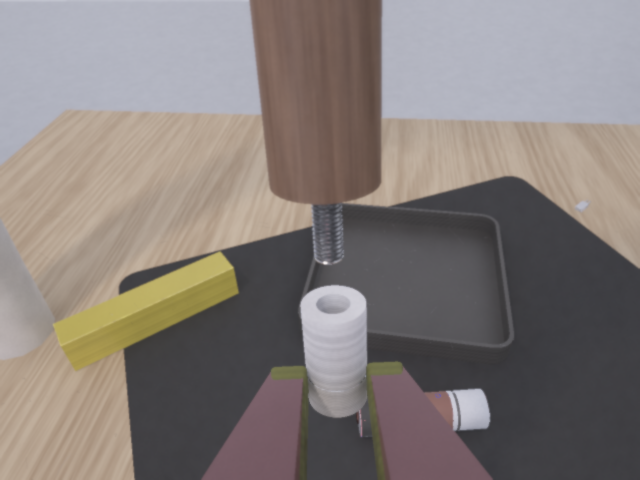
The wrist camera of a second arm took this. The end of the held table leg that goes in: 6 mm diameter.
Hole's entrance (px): (333, 303)
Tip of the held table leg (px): (329, 257)
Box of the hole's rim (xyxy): [316, 293, 350, 314]
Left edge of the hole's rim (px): (316, 304)
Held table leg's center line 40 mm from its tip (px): (318, 44)
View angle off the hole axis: 55°
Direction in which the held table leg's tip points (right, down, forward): [0.05, 0.88, 0.47]
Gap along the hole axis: 0.0088 m
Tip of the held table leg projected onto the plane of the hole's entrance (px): (331, 294)

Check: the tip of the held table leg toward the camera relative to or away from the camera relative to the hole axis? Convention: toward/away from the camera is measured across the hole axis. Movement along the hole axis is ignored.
Away

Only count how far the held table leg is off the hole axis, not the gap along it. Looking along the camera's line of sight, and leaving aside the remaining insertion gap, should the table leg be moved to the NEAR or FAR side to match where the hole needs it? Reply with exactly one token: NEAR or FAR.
NEAR
